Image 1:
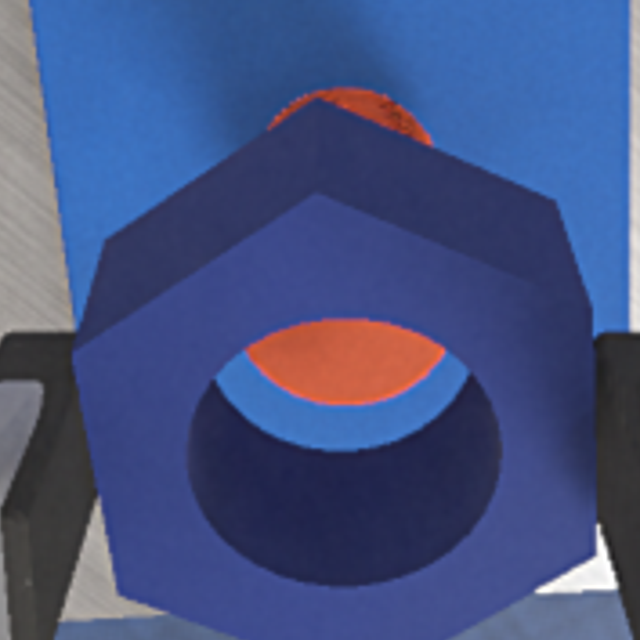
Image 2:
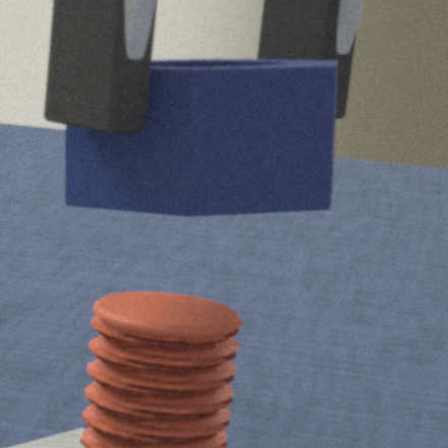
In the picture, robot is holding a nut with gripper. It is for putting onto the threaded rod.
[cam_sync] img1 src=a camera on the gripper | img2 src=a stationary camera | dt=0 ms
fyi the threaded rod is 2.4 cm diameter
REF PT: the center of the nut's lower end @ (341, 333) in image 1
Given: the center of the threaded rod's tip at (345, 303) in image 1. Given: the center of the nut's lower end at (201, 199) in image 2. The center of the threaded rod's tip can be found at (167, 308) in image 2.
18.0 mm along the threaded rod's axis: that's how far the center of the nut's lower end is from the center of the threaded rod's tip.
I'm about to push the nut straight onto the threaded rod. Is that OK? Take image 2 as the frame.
No. Tilt the nut's tail end 5° to the right and 3° toward the viewer, pivoting on its leading end. Move the nut 3.4 mm to the left and 2.3 mm away from the viewer. Then guide it straight on.
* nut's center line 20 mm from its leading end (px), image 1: (344, 456)
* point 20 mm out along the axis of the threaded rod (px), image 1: (345, 385)
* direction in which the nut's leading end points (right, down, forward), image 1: [-0.01, -0.45, 0.89]
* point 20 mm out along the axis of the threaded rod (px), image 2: (181, 181)
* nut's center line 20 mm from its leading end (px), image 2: (204, 66)
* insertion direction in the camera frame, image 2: [-0.06, 0.96, 0.28]
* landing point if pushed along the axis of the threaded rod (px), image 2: (189, 313)
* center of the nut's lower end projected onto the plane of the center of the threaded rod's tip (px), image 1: (341, 264)
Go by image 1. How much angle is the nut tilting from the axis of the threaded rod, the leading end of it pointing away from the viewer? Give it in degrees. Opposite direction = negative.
-6
